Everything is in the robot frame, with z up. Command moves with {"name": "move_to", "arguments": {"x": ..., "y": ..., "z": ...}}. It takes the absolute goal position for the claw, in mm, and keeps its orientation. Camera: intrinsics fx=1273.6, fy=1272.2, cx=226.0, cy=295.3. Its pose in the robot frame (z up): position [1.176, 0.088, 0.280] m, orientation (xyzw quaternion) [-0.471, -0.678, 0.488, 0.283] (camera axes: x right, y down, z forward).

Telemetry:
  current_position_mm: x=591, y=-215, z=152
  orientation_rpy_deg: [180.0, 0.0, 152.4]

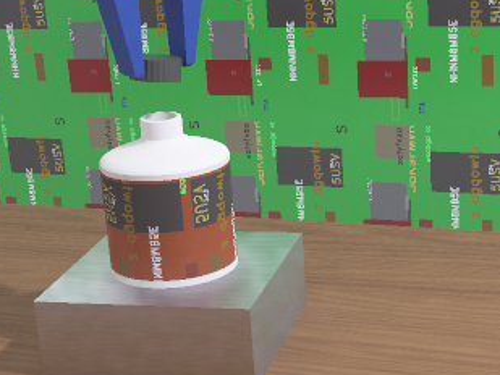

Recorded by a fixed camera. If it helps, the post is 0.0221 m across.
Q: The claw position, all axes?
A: x=591, y=-215, z=152
